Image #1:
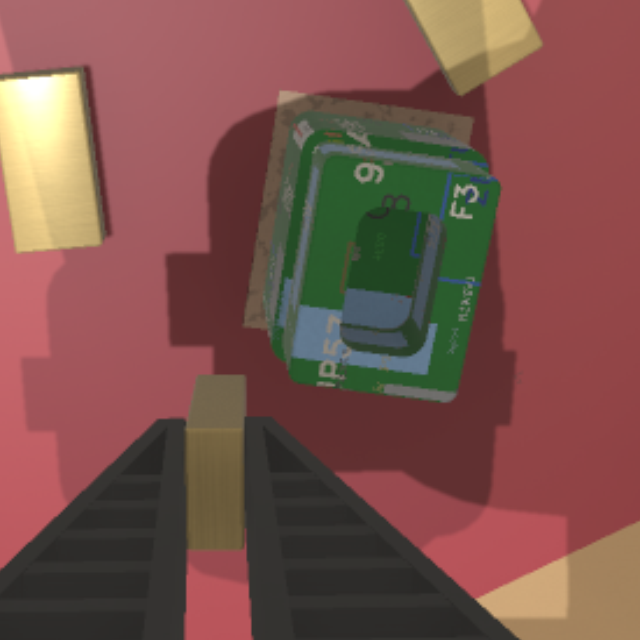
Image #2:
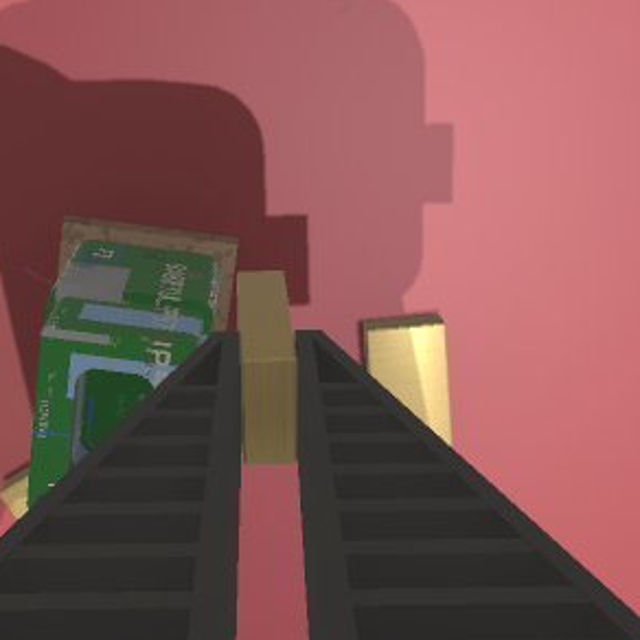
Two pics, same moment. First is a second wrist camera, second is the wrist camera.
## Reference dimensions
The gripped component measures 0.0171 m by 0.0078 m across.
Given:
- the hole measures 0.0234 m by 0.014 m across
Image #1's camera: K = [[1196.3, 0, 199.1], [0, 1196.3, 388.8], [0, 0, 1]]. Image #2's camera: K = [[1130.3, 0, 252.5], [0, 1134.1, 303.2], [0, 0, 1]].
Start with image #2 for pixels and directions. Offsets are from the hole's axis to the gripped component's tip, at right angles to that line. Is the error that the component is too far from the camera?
No
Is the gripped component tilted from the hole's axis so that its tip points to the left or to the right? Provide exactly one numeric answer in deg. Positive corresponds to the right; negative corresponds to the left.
-3
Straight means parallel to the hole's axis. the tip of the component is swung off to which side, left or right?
left
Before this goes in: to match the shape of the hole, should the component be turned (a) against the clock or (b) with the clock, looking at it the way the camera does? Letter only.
b
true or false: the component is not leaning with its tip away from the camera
true
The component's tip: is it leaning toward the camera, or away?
toward
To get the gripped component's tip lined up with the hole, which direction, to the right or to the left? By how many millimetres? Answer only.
22.3 mm left
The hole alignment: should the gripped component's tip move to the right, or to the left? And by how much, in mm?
22.3 mm left
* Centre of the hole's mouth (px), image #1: [392, 283]
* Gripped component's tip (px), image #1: [221, 426]
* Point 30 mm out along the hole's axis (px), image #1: [425, 335]
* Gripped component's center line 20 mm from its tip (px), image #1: [217, 462]
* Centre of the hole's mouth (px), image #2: [110, 432]
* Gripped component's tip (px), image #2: [260, 317]
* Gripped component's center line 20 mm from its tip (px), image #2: [266, 371]
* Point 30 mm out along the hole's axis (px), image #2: [85, 515]
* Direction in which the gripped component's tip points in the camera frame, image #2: [-0.03, -0.40, 0.92]
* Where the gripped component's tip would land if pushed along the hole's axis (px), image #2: [260, 311]
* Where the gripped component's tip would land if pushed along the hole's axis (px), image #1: [221, 419]
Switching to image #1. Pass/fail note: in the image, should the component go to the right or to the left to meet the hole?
To the right
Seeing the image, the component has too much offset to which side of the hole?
The left
